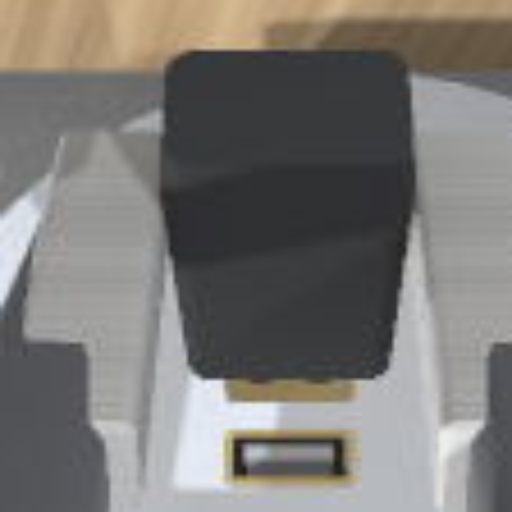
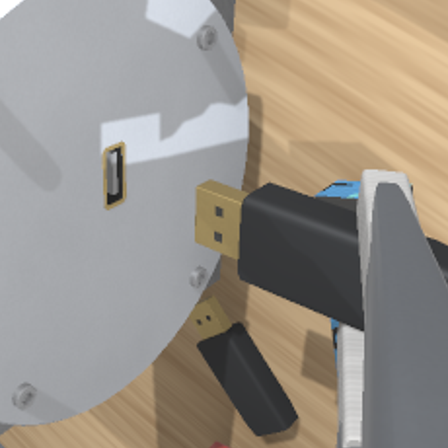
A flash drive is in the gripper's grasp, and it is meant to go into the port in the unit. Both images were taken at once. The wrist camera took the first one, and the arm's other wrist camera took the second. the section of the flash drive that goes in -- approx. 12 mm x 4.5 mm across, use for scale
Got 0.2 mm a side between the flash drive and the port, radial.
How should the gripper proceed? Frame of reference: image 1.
It's lined up and straight, so slide it straight in.
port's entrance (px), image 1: [289, 458]
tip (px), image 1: [289, 380]
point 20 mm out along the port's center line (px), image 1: [289, 393]
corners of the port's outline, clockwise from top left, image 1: [232, 437], [345, 437], [346, 478], [232, 478]
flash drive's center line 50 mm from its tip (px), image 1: [287, 110]
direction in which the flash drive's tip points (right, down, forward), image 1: [0.00, 0.56, 0.83]
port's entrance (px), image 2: [114, 176]
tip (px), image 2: [201, 210]
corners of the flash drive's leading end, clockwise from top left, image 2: [195, 186], [210, 178], [208, 233], [193, 242]
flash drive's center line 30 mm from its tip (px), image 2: [340, 264]
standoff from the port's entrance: 23.6 mm
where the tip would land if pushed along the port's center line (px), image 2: [114, 176]
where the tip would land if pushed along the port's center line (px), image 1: [289, 458]
